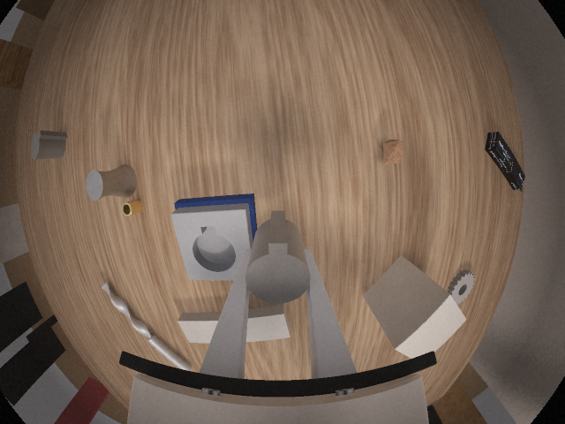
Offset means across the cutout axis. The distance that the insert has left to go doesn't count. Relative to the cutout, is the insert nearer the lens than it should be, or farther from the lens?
Nearer
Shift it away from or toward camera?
Away
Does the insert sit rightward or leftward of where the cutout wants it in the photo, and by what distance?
Rightward, 33.3 mm
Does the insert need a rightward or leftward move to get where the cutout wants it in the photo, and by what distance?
Leftward, 33.3 mm
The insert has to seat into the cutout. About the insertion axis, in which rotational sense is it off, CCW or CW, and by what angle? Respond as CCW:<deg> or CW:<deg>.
CW:4
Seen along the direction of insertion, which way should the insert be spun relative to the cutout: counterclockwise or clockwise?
It should be spun counterclockwise.
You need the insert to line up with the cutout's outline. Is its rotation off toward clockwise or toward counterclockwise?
It's off toward clockwise.
